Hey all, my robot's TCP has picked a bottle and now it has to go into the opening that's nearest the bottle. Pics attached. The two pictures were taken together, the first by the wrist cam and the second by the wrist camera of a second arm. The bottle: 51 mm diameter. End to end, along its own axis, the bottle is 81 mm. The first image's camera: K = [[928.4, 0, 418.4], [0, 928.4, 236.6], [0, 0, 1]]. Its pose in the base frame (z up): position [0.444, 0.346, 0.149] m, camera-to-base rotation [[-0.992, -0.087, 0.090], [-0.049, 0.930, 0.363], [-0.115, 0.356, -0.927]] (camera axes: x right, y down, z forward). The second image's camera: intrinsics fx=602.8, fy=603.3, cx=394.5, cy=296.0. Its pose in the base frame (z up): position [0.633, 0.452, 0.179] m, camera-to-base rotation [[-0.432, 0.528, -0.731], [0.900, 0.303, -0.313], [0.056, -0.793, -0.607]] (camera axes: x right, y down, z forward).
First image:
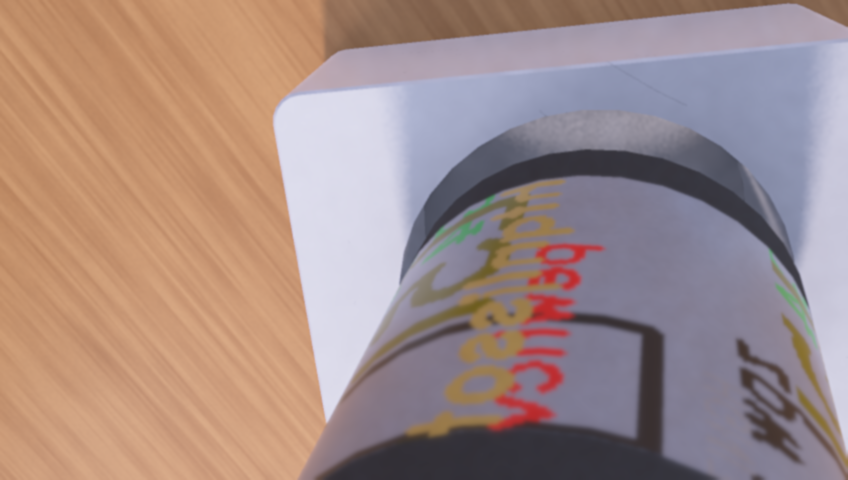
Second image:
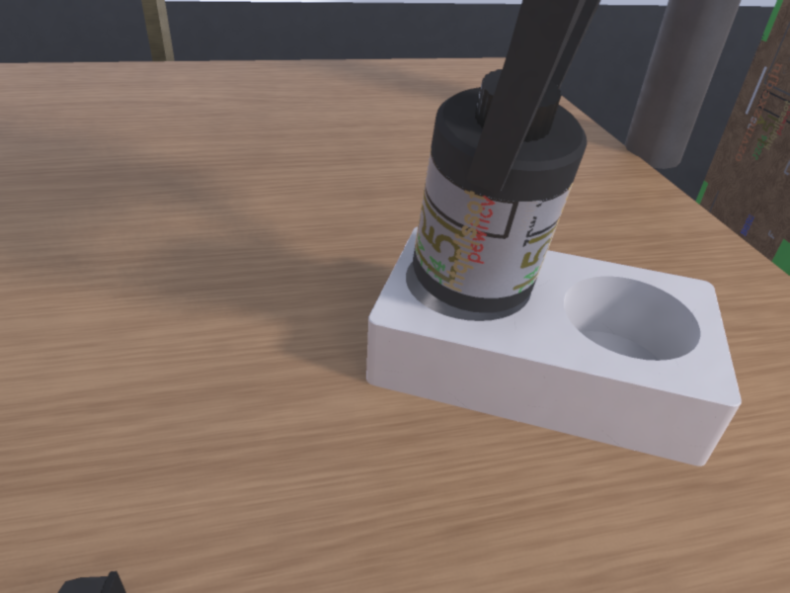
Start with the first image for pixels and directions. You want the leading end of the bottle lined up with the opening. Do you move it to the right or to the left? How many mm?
0 mm
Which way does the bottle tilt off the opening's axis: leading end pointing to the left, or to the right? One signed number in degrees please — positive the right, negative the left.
8
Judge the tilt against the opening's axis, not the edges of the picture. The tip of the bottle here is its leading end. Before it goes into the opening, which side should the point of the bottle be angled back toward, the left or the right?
It should be angled back toward the left.
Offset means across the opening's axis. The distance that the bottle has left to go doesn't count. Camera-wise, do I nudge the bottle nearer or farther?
nearer
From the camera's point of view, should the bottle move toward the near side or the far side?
Toward the near side.
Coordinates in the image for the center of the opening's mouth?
x=592, y=301
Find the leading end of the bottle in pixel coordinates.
x=598, y=326
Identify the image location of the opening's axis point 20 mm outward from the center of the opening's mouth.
x=602, y=373
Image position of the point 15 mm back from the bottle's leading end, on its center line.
x=589, y=393
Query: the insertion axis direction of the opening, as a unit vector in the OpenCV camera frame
[0.12, -0.36, 0.93]
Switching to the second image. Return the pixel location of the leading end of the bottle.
x=473, y=270
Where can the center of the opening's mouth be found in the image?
x=468, y=280
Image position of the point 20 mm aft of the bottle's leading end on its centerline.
x=482, y=233
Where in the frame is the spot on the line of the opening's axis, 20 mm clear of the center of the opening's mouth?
x=474, y=240
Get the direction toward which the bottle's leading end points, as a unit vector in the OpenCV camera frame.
[-0.10, 0.69, 0.72]
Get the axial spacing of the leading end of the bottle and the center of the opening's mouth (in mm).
5
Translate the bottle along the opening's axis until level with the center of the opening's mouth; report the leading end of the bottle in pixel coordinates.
x=471, y=280
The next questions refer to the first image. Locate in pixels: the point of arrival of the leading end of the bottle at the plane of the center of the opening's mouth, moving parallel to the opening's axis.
x=596, y=309
